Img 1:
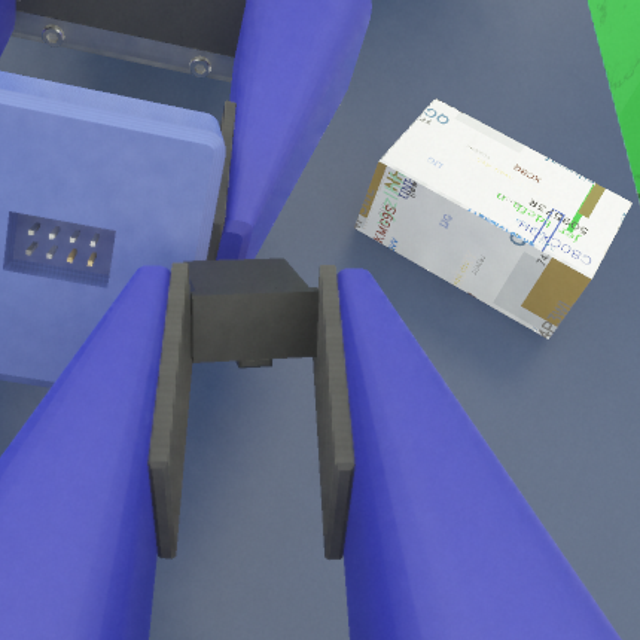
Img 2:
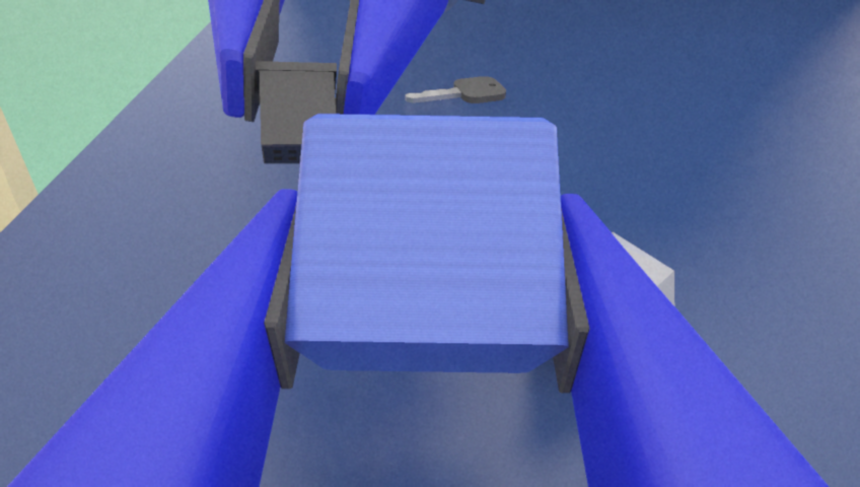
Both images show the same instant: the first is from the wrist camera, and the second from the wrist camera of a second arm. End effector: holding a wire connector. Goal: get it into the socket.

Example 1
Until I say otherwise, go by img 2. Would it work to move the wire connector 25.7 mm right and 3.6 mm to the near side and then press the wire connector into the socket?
No. Tilt the wire connector's rear end 7° right, pivoting on its leading end. Turn it 11° clockwise, as seen from its rear end. Then make that move, and slide it straight in.
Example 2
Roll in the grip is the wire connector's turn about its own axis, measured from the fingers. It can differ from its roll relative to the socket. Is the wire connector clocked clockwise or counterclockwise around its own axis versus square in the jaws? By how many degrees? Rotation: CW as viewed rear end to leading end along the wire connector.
0°
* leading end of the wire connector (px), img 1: (233, 287)
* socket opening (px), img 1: (59, 250)
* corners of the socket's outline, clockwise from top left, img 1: (9, 211), (116, 230), (107, 288), (2, 270)
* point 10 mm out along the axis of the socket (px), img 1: (48, 266)
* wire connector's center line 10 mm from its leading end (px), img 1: (244, 306)
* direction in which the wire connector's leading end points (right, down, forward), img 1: [-0.20, -0.34, 0.92]
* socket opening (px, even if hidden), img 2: (426, 162)
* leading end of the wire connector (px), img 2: (300, 155)
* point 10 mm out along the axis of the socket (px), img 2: (426, 119)
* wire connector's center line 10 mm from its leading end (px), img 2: (298, 112)
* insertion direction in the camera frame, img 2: [-0.01, 0.95, -0.30]
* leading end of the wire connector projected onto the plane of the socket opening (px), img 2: (299, 161)
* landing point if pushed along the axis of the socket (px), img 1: (233, 284)
